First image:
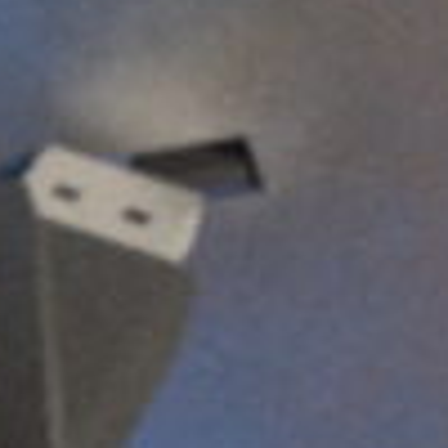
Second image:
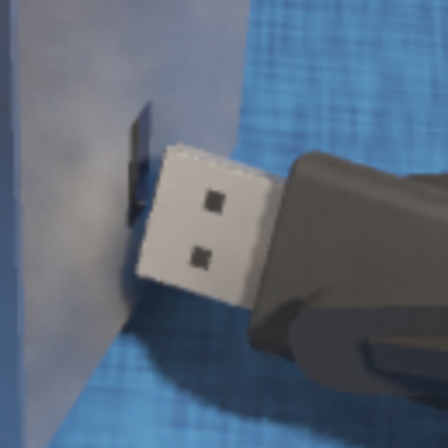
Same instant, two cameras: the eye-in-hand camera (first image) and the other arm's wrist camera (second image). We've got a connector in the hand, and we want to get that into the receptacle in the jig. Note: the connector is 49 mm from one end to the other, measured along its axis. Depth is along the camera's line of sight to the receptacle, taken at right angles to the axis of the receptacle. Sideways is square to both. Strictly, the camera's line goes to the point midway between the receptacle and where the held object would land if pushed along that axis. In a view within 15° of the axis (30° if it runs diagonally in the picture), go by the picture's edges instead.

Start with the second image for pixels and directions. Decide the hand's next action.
Turn the connector 30.3 deg counterclockwise, as seen from its tail end. Shift the connector 3 mm up in the image and 2 mm towards the camera. Then slide it straight in.
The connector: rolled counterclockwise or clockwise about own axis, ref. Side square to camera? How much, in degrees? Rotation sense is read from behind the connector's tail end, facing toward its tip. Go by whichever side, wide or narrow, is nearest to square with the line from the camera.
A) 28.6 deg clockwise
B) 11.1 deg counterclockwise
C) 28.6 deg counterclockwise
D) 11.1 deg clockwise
B
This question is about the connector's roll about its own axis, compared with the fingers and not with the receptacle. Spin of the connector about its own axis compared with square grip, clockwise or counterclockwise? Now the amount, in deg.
29.4 deg clockwise
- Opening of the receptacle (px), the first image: (178, 176)
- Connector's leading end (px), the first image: (120, 194)
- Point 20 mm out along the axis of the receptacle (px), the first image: (88, 313)
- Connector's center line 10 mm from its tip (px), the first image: (75, 259)
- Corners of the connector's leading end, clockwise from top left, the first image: (49, 143), (204, 194), (191, 244), (39, 193)
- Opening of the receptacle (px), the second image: (139, 167)
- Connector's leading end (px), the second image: (157, 208)
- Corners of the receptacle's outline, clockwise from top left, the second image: (152, 95), (147, 205), (126, 235), (130, 126)
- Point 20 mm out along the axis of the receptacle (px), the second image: (345, 233)
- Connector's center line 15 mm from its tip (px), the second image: (308, 257)
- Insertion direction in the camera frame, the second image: [-0.94, -0.32, 0.10]
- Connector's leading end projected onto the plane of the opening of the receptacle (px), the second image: (136, 202)
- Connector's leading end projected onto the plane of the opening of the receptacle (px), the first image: (129, 181)
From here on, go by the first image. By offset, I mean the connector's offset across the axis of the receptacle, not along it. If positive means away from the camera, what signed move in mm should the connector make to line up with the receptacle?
-3 mm
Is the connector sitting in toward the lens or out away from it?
out
